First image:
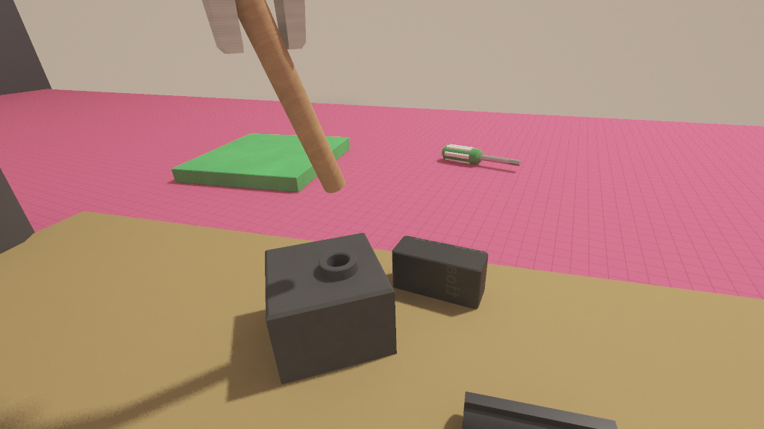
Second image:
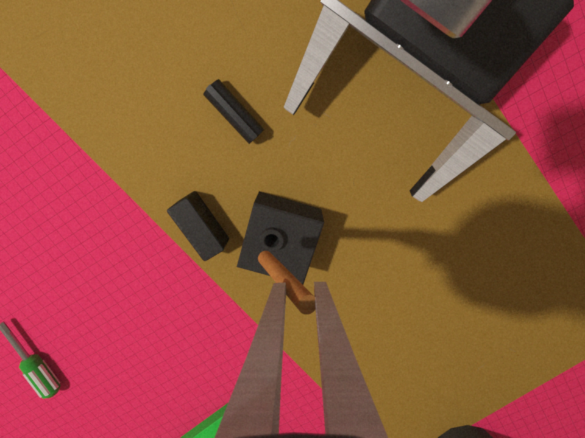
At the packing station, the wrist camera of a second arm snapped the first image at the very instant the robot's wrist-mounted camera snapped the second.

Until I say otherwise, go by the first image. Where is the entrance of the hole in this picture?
(337, 259)
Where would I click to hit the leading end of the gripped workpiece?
(334, 185)
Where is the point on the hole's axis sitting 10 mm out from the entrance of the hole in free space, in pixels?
(335, 238)
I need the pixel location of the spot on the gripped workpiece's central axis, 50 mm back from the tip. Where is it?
(272, 52)
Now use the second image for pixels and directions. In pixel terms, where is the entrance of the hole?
(271, 241)
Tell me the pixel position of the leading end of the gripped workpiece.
(265, 257)
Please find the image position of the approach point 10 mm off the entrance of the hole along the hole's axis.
(270, 246)
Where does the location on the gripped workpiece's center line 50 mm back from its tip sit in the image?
(293, 289)
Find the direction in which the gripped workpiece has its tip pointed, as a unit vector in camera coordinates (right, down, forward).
[-0.32, -0.18, 0.93]
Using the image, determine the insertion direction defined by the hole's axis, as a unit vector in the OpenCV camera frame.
[0.02, -0.30, 0.95]
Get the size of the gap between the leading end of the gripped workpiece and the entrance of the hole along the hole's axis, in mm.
34.1 mm
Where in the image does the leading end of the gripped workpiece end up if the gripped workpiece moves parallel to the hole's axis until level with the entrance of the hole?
(269, 237)
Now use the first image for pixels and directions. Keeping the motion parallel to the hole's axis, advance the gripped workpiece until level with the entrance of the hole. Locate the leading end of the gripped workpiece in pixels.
(343, 261)
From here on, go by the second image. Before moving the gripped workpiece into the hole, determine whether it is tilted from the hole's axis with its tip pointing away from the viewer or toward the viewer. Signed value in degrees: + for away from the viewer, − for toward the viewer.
10
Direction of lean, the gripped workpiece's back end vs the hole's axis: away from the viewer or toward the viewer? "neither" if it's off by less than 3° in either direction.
toward
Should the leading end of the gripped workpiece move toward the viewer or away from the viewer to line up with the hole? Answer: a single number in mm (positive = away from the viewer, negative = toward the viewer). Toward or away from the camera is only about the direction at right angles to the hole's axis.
2.3
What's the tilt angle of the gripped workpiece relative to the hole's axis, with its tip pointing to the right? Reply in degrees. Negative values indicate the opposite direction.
-18
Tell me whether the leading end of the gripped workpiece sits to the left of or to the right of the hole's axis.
left
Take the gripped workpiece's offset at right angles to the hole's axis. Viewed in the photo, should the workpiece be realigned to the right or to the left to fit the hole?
Right
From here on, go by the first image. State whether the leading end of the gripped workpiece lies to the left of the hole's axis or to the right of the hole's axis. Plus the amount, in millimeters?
right, 2.2 mm
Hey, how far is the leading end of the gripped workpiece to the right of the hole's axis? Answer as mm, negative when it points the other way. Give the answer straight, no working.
2.2
